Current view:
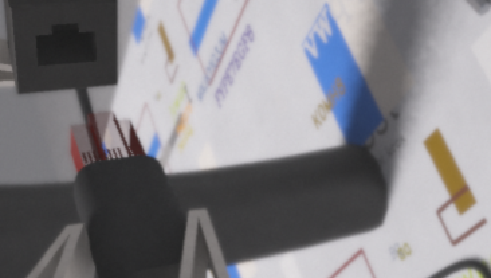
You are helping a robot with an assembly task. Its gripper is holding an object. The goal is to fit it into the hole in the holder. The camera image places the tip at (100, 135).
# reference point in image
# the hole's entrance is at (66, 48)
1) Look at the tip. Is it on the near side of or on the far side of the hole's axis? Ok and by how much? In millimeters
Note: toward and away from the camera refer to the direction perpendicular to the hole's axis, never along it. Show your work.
Tip at (100, 135), hole at (66, 48)
Gap along the axis ≈ 22.3 mm
Pushed straight in, it lands at (81, 75)
Its miss has a component of 29.7 px to the far side
Scale that way ≈ 4.03 px/mm
Offset = 29.7 / 4.03 = 7.4 mm
Answer: 7.4 mm to the far side
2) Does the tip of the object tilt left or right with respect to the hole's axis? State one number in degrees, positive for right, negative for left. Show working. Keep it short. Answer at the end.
Tip at (100, 135)
30 mm back along its center line: (139, 236)
If it were straight, that would be at (132, 239)
The difference has a component of 7.3 px right
At about 6.11 px/mm, that's 7.3 / 6.11 = 1.2 mm
Its back end leans asin(1.2 / 30) = 2° that way, so its tip points left
Answer: -2
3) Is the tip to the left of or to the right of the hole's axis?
right
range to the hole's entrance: 17.0 cm
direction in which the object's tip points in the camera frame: [-0.37, -0.56, 0.74]
